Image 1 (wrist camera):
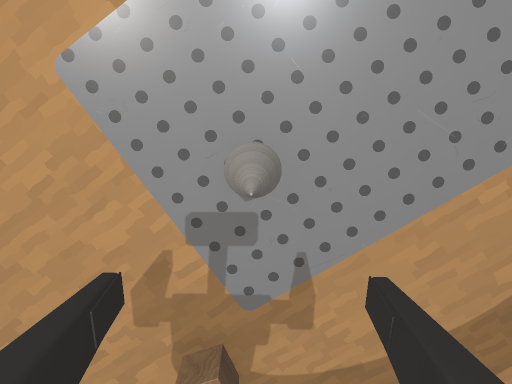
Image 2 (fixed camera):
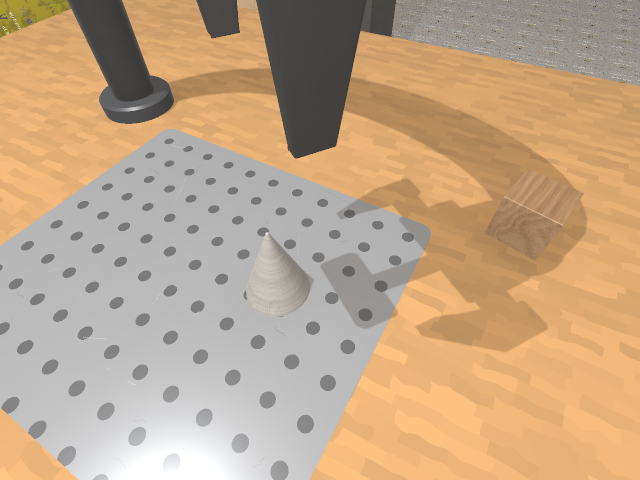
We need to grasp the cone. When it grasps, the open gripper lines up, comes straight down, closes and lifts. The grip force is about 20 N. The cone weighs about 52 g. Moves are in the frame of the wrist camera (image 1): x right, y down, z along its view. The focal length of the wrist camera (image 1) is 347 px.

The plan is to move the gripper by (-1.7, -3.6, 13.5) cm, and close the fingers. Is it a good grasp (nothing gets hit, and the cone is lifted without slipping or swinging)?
No
